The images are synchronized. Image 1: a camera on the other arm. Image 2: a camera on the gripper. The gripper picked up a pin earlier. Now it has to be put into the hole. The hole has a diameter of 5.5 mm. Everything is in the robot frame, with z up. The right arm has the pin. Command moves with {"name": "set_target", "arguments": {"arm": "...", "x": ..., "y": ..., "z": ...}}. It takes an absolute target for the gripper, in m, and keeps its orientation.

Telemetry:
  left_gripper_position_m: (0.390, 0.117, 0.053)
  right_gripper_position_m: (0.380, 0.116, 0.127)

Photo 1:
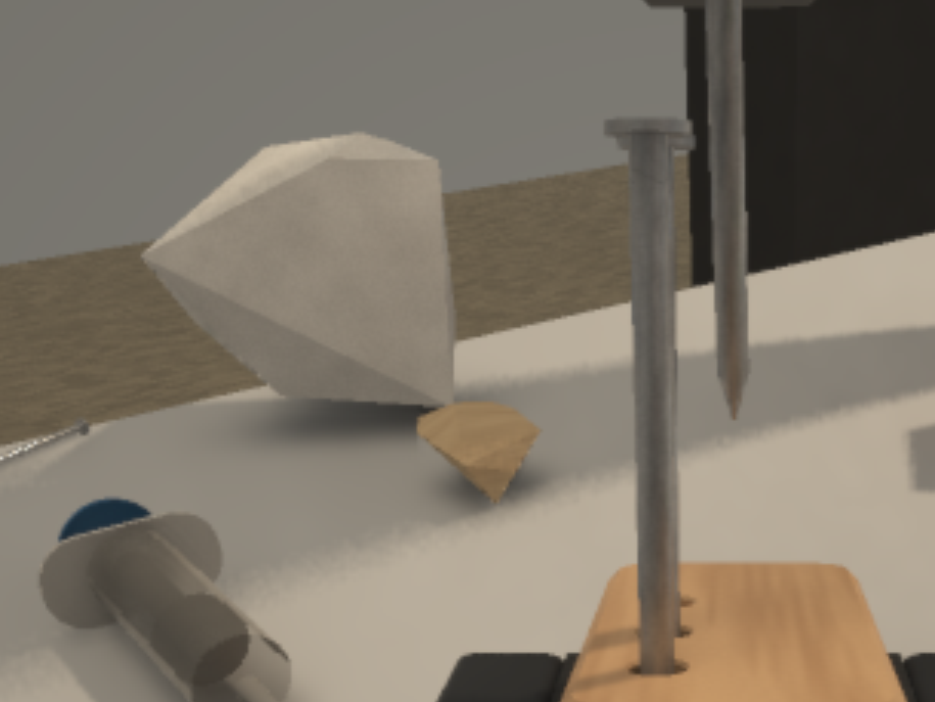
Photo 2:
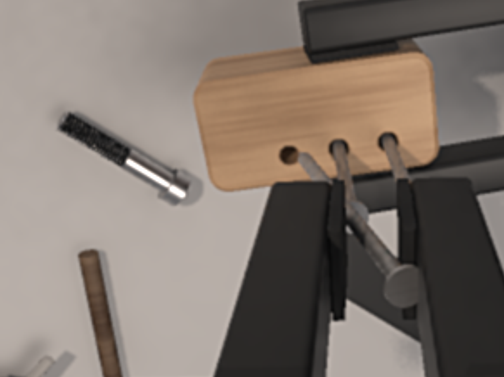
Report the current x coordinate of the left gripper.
0.390 m
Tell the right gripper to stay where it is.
{"name": "set_target", "arguments": {"arm": "right", "x": 0.380, "y": 0.116, "z": 0.127}}
